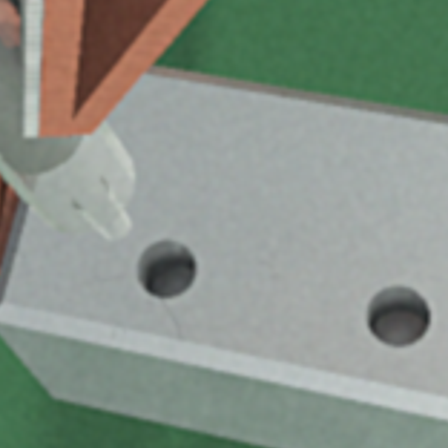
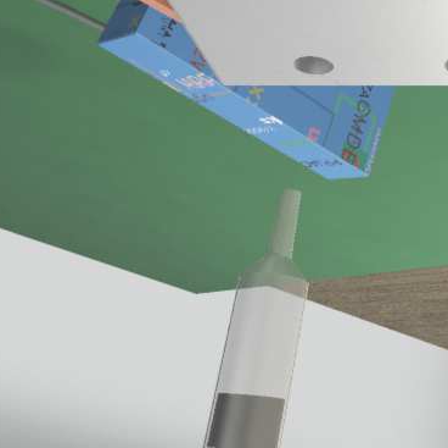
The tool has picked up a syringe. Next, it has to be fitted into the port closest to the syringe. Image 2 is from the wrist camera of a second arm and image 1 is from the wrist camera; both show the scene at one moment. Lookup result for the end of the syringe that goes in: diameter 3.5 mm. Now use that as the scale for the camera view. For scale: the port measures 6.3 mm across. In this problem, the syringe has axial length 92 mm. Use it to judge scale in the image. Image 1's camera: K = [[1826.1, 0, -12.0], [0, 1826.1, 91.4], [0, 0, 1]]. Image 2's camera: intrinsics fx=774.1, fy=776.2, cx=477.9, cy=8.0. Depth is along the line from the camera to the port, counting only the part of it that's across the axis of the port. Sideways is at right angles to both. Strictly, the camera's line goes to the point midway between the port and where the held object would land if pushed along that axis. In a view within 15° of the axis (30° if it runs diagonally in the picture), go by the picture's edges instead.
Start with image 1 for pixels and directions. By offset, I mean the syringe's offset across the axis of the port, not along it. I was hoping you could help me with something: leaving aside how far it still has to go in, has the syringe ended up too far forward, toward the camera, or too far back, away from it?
forward
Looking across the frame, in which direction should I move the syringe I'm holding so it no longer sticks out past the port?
To the right.
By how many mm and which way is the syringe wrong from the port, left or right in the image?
2.5 mm left
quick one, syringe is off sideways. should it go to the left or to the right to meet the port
to the right
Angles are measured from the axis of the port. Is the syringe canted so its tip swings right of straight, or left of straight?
Right
